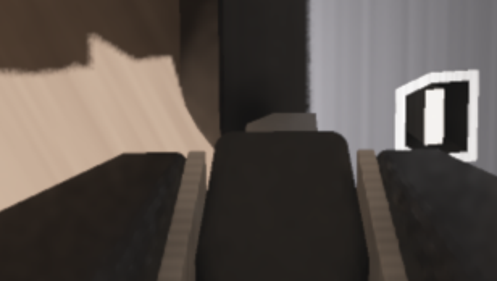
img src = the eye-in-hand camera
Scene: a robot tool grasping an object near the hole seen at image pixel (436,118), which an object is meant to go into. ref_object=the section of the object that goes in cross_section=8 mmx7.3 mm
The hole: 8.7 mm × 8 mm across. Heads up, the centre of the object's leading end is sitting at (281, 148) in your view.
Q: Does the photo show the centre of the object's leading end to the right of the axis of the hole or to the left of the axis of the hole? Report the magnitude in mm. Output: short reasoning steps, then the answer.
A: Tip at (281, 148), hole at (436, 118)
Gap along the axis ≈ 5.7 mm
Pushed straight in, it lands at (267, 134)
Its miss has a component of 169.4 px left
Scale that way ≈ 8.42 px/mm
Offset = 169.4 / 8.42 = 20.1 mm
So: Left, 20.1 mm

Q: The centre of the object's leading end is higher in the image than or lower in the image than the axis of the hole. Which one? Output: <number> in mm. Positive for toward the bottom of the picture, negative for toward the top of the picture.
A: 0.3
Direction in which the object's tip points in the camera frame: [-0.04, -0.18, 0.98]
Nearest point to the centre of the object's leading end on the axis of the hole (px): (456, 131)
